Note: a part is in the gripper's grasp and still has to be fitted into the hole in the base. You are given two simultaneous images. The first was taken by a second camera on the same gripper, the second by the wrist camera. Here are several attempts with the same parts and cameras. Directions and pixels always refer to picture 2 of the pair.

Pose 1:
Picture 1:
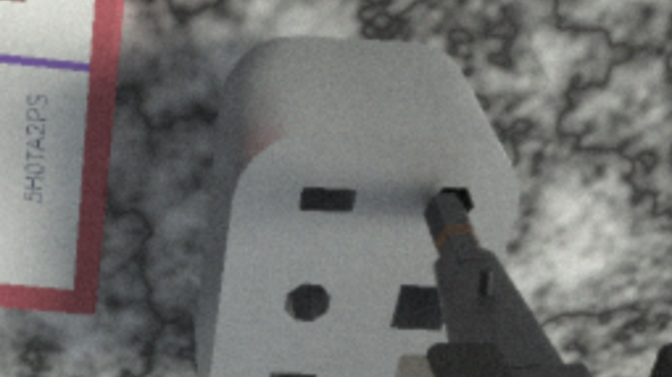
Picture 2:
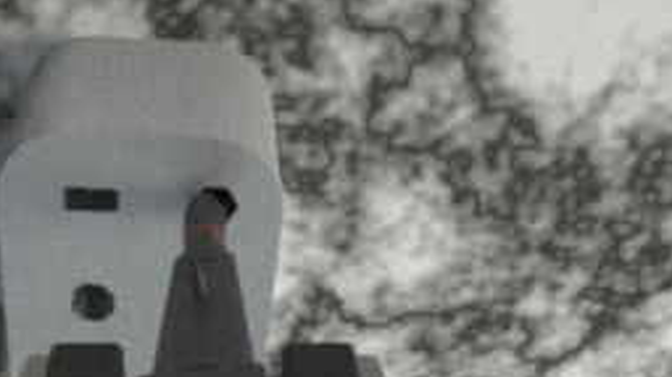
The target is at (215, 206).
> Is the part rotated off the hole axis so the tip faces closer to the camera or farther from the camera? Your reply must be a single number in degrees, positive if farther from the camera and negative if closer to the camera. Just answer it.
0.5
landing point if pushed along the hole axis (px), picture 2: (204, 203)
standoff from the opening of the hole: 0.2 mm

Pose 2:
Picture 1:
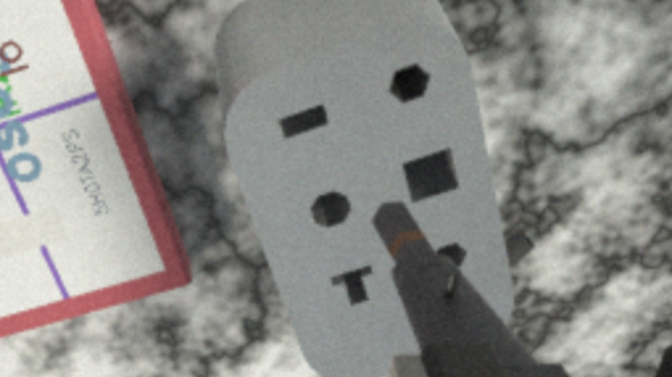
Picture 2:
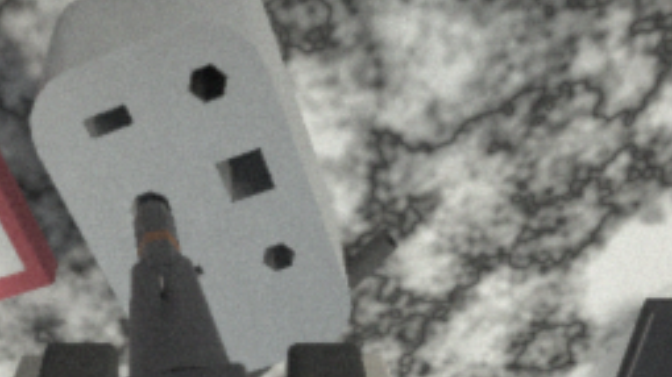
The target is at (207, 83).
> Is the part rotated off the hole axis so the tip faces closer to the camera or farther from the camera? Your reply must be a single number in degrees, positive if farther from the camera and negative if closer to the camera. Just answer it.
2.3
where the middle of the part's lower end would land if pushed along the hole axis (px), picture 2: (158, 113)
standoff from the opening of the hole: 28.9 mm

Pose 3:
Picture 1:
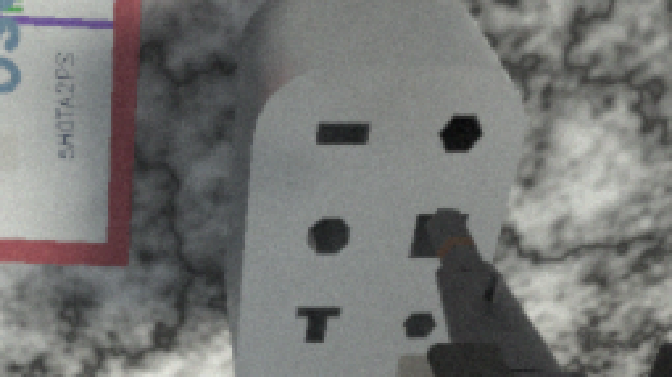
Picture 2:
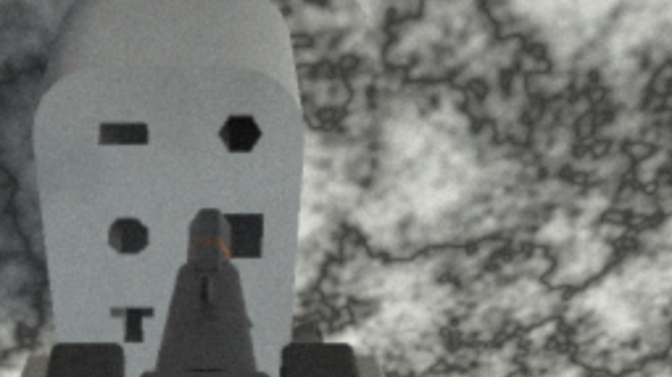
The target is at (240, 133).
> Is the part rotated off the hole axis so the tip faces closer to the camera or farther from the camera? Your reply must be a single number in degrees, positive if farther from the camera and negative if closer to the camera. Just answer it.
3.0
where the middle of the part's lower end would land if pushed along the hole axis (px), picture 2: (209, 169)
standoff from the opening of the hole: 13.5 mm

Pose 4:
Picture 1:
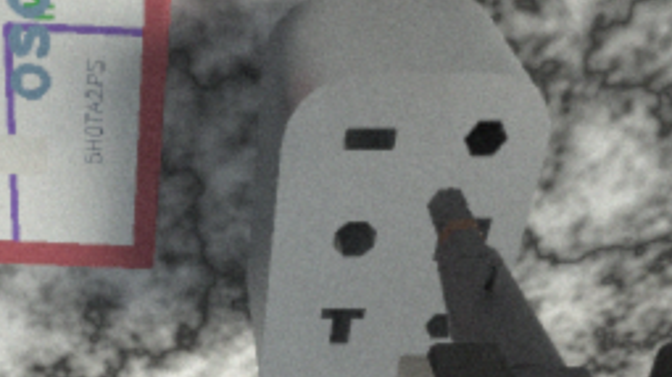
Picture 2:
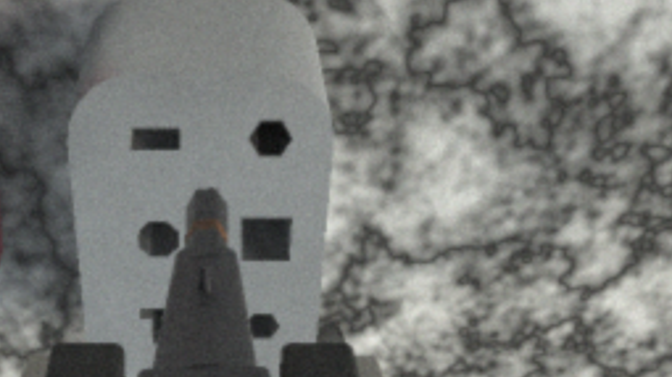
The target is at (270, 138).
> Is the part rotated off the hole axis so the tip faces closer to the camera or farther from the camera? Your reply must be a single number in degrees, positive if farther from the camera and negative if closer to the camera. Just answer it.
-0.5
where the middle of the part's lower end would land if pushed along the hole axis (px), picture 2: (206, 142)
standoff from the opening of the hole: 15.8 mm
